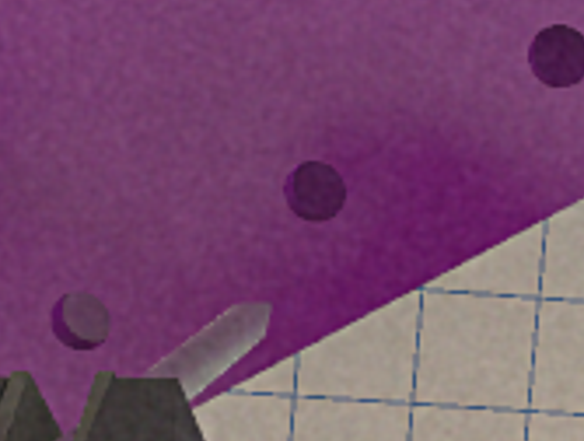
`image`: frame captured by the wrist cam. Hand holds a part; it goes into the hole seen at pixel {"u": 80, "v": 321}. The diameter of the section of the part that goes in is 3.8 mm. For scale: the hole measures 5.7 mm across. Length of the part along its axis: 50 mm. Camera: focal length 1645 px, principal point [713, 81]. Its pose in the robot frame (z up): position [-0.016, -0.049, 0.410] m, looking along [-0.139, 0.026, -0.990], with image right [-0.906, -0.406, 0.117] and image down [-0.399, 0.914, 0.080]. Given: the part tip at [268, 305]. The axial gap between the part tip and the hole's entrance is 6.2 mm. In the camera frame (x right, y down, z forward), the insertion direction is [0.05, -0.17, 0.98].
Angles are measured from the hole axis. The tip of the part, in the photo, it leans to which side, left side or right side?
right
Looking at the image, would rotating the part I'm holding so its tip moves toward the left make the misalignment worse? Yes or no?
No
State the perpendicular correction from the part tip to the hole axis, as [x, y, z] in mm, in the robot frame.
[16.3, 11.3, -3.6]
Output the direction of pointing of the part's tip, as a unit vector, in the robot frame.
[-0.16, -0.15, -0.98]
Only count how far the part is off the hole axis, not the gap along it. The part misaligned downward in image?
No
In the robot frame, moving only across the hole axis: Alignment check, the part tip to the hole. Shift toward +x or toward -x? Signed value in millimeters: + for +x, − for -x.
+16
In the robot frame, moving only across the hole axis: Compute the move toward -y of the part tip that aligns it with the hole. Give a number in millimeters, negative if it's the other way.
-11
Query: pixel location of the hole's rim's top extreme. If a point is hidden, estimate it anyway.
[78, 291]
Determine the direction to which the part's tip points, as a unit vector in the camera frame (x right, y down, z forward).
[0.09, -0.15, 0.98]
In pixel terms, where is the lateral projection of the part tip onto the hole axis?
[50, 343]
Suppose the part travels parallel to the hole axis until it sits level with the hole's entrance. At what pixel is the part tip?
[289, 284]
